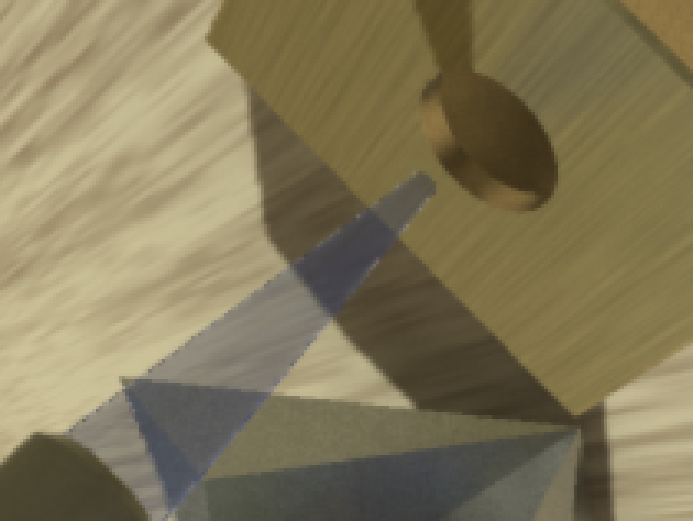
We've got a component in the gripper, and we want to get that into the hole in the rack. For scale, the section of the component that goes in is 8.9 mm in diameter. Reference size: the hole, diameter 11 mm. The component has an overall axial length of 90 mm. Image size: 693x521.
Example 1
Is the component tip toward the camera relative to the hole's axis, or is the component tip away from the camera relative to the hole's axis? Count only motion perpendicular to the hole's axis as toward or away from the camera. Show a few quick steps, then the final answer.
Tip at (425, 182), hole at (486, 142)
Gap along the axis ≈ 4.0 mm
Pushed straight in, it lands at (468, 143)
Its miss has a component of 14.3 px away from the camera
Scale that way ≈ 9.26 px/mm
Offset = 14.3 / 9.26 = 1.5 mm
=> Away

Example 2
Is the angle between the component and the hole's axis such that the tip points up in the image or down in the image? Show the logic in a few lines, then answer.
Tip at (425, 182)
20 mm back along its center line: (208, 388)
If it were straight, that would be at (205, 379)
The difference has a component of 8.6 px down in the image
At about 15.44 px/mm, that's 8.6 / 15.44 = 0.6 mm
Its back end leans asin(0.6 / 20) = 2° that way, so its tip points up in the image
=> Up

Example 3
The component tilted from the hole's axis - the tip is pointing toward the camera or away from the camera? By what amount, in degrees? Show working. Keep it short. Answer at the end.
If it were straight, the component would be seen about 59° from end-on
It's seen about 61° from end-on
Its back end leans 61 - 59 = 2° away from the camera, so its tip points toward the camera
=> Toward, 2°

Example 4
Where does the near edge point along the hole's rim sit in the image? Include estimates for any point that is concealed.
(527, 106)

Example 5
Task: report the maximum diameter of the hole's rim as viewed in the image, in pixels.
169 px

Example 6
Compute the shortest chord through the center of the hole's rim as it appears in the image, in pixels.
103 px
